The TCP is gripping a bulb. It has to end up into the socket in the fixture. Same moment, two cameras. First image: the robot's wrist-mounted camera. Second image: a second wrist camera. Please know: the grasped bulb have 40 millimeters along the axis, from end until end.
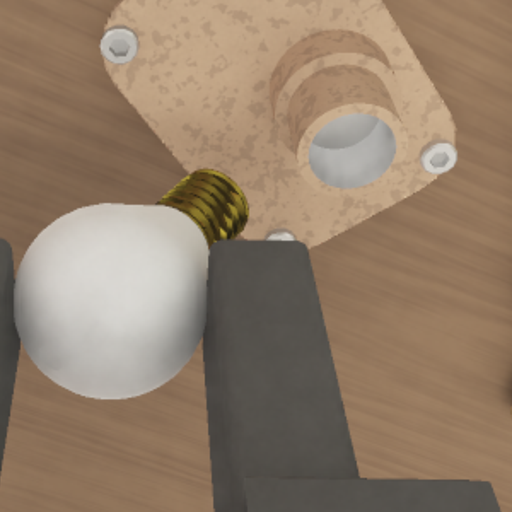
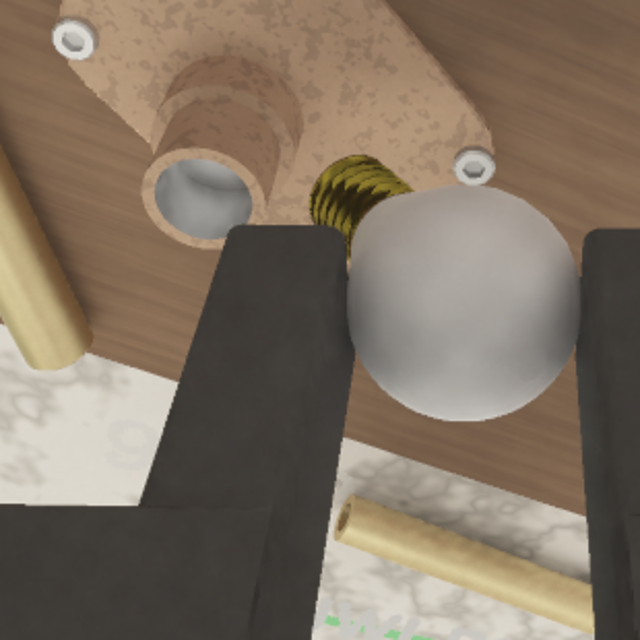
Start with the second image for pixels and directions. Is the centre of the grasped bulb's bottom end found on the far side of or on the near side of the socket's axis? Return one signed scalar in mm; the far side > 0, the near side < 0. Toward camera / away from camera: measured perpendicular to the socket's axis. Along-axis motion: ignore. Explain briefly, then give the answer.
The second image: leading end at (348, 195), socket at (203, 200)
The first image: leading end at (217, 201), socket at (352, 152)
Let g be the gap along the axis, d the offset away from the second image's camera, and s the offset to the right in the second image
s ≈ 17.8 mm
In the second image it looks -6.9 mm out along the axis: 0.61 g + 0.79 d - 0.07 s = -6.9
In the first image it looks 0.3 mm out along the axis: 0.55 g - 0.61 d - 0.57 s = 0.3
Solving: g = 6.0 mm, d = -11.8 mm
=> -11.8
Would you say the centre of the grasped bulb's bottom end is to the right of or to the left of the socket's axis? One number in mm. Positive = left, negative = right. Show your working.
Leading end at (348, 195), socket at (203, 200)
Gap along the axis ≈ 6.0 mm
Pushed straight in, it lands at (353, 169)
Its miss has a component of 135.5 px right
Scale that way ≈ 7.63 px/mm
Offset = 135.5 / 7.63 = 17.8 mm
=> -17.8
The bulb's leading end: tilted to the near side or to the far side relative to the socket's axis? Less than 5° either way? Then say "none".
far side
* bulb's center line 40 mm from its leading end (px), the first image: (50, 357)
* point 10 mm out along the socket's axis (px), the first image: (364, 187)
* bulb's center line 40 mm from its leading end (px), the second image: (531, 364)
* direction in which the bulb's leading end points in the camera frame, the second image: [-0.54, -0.48, 0.69]
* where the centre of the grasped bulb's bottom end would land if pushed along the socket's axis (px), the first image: (214, 179)
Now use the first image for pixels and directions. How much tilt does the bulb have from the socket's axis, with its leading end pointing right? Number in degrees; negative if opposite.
+34
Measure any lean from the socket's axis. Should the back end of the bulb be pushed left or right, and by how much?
Right, 34°
